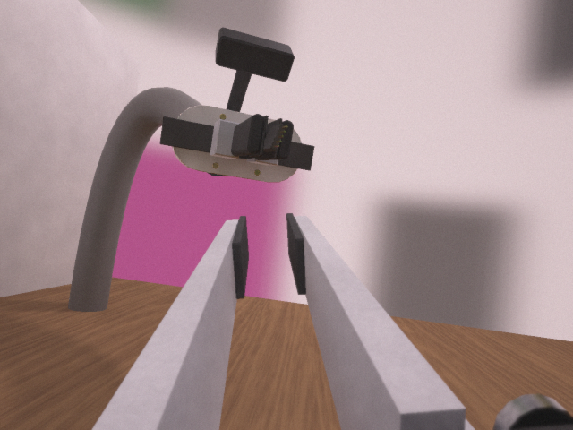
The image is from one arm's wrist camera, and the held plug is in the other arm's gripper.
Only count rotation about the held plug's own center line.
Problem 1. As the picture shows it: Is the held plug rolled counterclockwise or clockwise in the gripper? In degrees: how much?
clockwise, 15°
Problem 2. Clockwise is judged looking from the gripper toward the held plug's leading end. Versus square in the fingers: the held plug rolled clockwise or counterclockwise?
counterclockwise
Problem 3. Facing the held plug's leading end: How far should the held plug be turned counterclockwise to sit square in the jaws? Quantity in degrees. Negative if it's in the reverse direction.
15
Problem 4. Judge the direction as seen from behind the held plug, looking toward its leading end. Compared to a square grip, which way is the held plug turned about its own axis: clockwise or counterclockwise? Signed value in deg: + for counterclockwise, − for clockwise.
15
